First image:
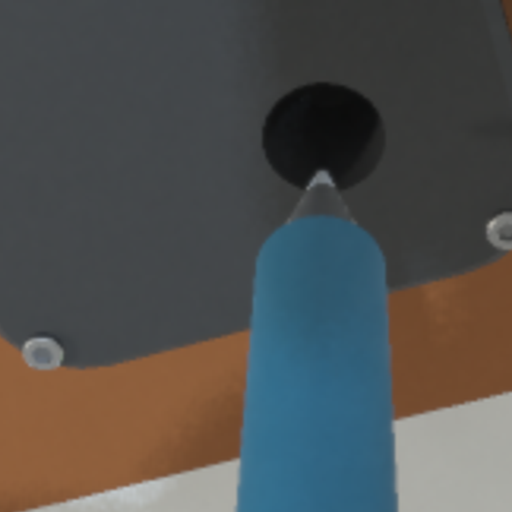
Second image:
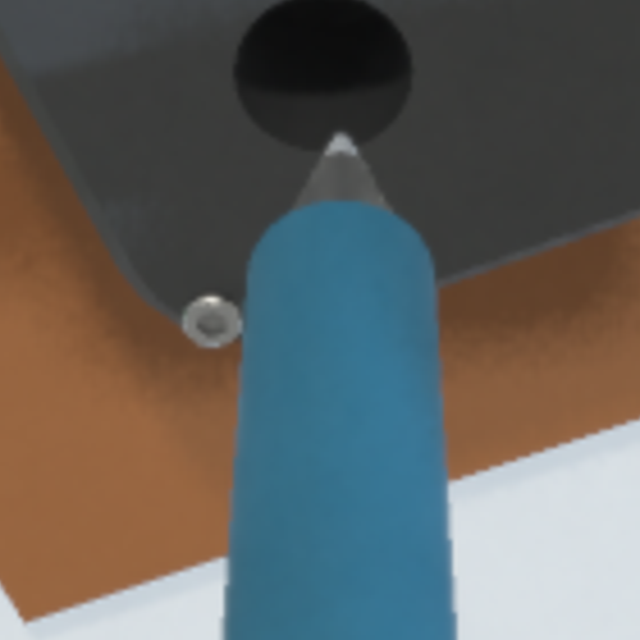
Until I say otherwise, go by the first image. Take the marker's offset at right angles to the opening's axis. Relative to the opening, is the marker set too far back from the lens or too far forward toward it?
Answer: Too far forward toward the lens, 1.3 mm.
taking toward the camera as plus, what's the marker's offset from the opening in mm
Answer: +1.3 mm
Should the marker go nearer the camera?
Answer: No
